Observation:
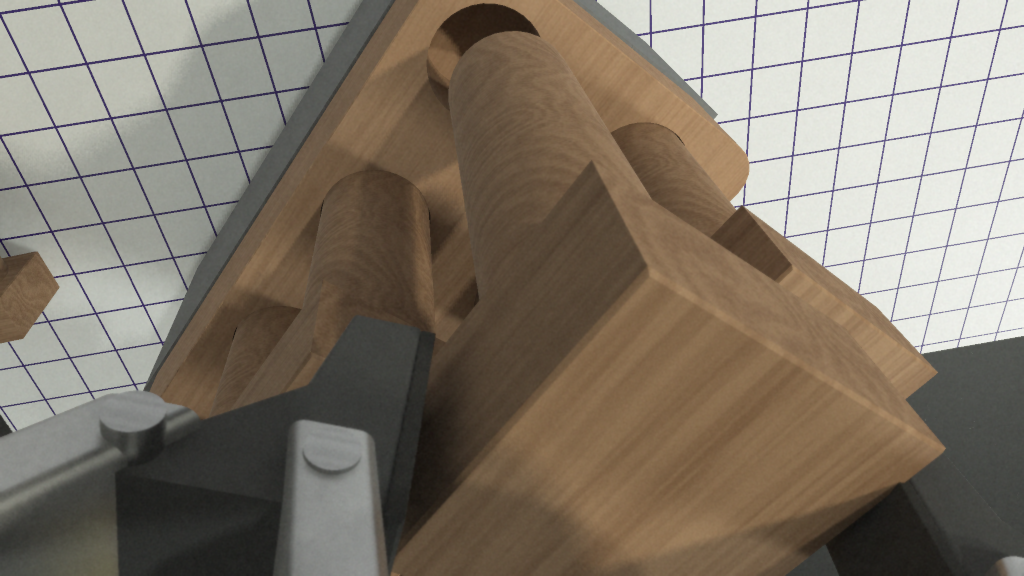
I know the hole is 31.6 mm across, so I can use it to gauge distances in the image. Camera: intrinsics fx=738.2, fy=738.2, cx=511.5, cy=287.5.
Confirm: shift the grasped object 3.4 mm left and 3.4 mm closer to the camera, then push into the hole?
Yes. It's already straight, so go ahead.

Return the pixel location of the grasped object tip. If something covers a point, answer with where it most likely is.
(510, 92)

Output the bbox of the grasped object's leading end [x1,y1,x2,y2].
[456, 37, 563, 143]

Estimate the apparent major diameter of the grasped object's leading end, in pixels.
108

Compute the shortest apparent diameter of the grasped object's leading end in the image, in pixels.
104

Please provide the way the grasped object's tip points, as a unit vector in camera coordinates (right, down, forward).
[-0.12, -0.55, 0.83]

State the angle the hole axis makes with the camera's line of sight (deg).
17

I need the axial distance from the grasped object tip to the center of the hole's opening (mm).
15.4

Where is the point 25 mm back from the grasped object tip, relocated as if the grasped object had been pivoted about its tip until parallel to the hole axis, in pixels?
(523, 129)

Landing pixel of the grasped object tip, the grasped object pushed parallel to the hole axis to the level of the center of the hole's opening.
(503, 73)
